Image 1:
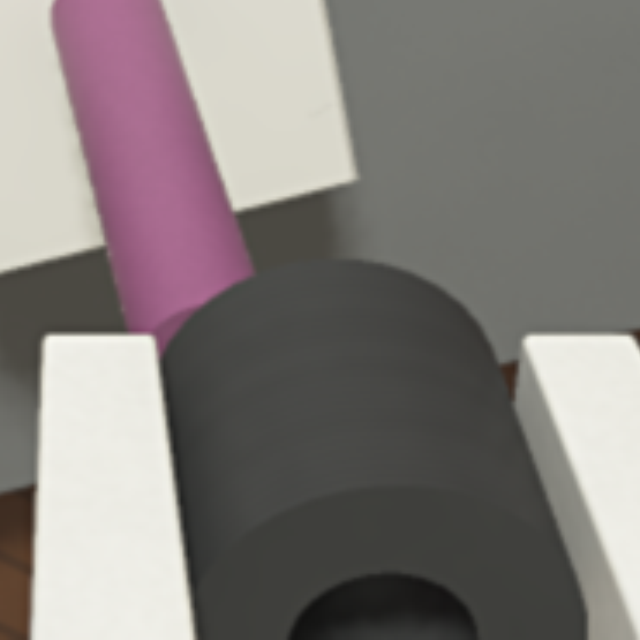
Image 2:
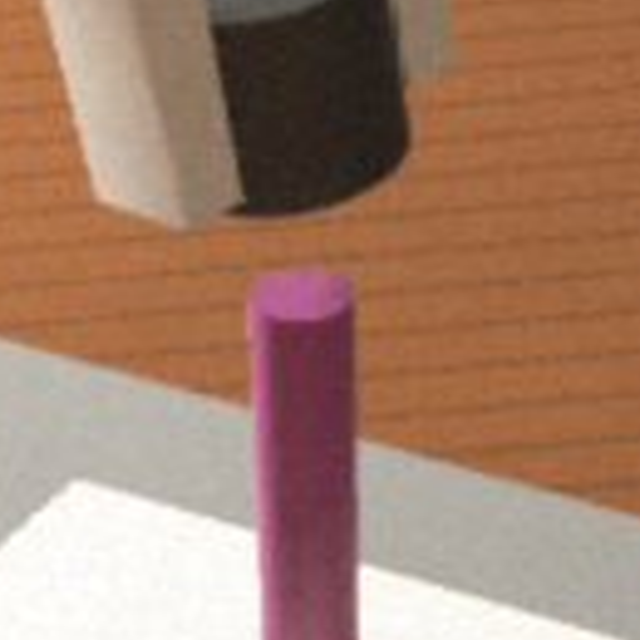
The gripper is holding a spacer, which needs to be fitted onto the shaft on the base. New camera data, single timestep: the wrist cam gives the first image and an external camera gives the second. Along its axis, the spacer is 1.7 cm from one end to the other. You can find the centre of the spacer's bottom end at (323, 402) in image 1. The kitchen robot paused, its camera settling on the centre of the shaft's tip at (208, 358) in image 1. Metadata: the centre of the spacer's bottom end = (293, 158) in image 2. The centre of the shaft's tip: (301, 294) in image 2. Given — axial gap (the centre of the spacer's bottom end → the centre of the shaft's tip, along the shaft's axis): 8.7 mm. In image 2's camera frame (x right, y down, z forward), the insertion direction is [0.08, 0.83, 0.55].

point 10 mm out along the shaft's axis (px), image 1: (247, 489)
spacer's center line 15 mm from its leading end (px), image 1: (373, 612)
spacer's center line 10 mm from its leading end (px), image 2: (272, 46)
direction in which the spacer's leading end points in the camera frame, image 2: [0.22, 0.81, 0.54]
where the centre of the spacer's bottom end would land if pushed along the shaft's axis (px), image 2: (295, 255)
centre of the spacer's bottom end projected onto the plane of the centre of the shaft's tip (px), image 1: (284, 291)
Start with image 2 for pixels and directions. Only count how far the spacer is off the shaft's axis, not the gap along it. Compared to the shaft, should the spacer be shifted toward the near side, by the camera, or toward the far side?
Toward the near side, 6.1 mm.
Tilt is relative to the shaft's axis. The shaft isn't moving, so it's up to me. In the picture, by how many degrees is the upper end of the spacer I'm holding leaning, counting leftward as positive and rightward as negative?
8.0°
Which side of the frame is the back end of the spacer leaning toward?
Left
